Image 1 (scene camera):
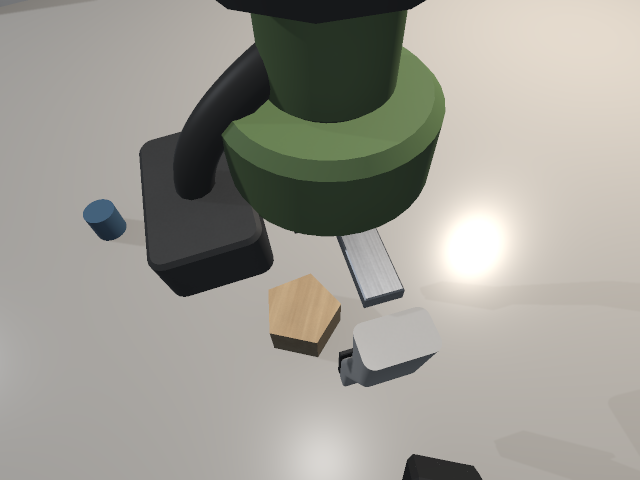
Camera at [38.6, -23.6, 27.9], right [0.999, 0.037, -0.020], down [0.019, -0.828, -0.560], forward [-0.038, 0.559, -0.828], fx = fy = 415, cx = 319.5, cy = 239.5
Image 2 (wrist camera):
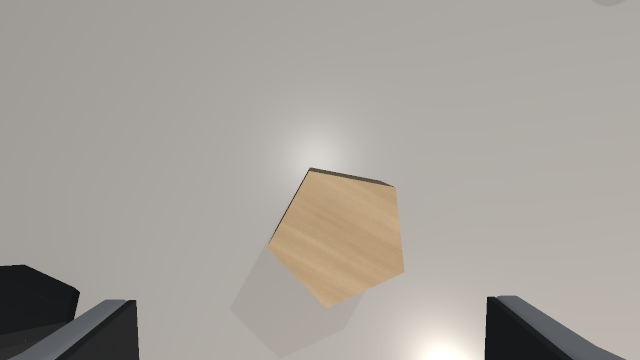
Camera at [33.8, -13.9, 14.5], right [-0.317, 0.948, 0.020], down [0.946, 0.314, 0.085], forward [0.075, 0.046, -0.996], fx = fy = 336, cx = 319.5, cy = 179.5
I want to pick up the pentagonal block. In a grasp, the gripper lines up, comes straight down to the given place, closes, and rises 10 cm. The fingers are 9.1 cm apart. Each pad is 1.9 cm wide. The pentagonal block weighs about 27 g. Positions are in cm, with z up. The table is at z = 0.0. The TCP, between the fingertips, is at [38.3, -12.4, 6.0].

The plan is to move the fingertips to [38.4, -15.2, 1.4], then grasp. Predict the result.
A finger hits the pentagonal block on the way in.
